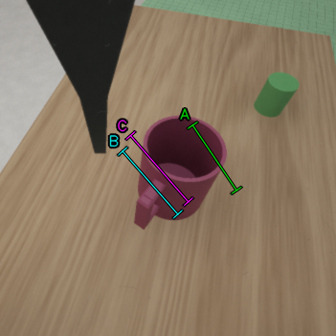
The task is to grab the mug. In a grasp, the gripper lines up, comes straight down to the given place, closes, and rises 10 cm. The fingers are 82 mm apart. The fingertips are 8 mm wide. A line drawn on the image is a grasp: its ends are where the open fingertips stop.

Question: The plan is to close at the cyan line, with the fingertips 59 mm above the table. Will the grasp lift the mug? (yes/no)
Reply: yes
